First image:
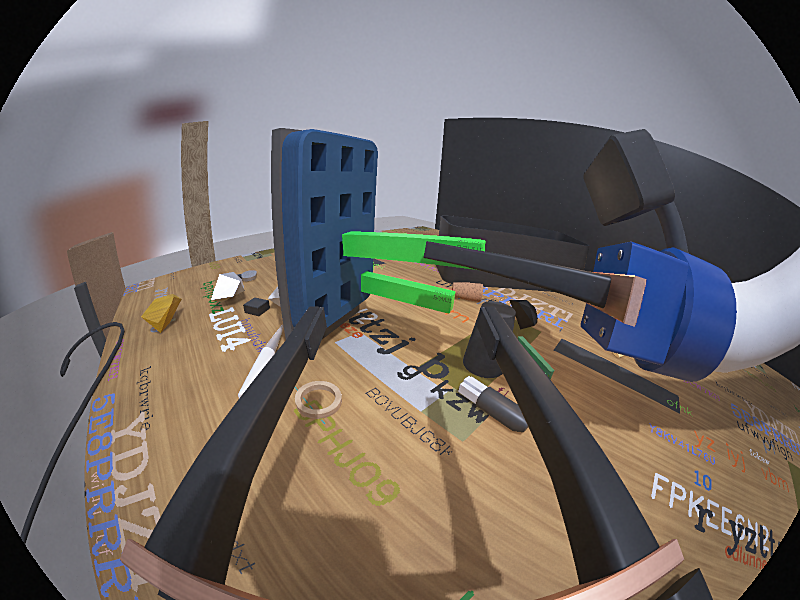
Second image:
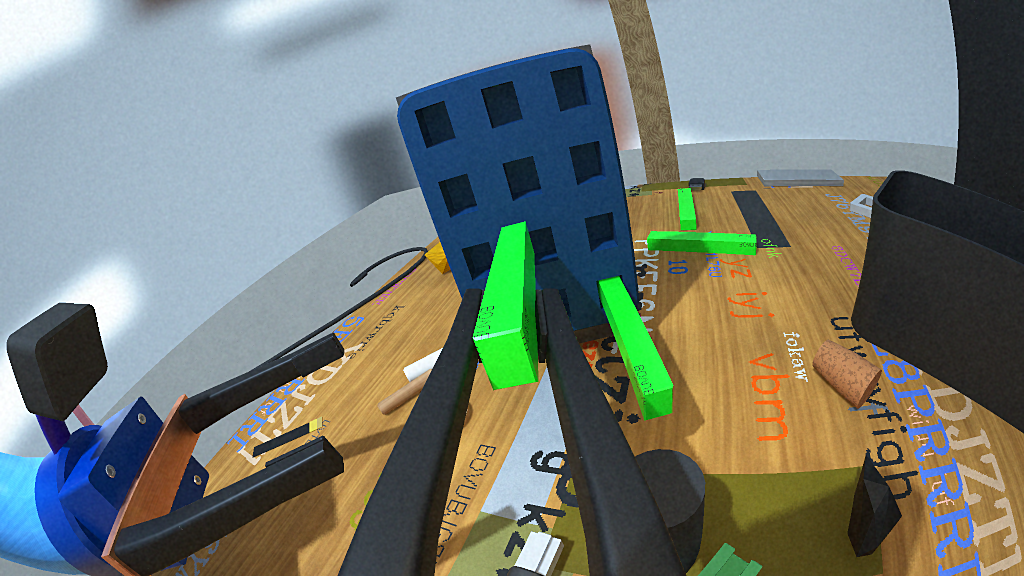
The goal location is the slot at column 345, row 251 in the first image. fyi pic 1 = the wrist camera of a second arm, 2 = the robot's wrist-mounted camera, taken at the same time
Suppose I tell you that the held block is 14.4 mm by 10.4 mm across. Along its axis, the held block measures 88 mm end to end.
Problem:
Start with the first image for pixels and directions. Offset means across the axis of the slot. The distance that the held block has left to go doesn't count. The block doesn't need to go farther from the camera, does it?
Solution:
Yes, it does.

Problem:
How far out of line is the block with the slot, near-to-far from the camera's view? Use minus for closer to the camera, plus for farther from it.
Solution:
-11 mm

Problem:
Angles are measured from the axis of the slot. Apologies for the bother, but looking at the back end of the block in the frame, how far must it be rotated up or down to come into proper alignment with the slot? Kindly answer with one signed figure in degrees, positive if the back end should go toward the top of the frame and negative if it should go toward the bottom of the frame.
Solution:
-5°

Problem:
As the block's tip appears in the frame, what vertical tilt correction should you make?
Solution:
Tip tilted up

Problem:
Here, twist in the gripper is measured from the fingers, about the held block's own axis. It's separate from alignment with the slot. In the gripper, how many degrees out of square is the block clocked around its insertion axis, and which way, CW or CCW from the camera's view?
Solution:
16° CCW

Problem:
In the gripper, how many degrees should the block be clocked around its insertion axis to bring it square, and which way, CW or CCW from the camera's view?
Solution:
16° CW

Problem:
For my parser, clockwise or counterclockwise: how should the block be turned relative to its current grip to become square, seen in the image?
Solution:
clockwise

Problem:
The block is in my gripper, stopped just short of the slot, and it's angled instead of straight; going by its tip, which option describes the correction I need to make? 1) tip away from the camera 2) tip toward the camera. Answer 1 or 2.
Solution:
2

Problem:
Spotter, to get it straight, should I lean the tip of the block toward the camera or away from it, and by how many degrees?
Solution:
Toward the camera, 3°

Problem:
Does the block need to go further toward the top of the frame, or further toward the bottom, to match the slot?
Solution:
Further toward the bottom

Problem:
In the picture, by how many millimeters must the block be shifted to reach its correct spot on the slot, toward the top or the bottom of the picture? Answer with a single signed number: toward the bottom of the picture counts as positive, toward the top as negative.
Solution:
+6 mm
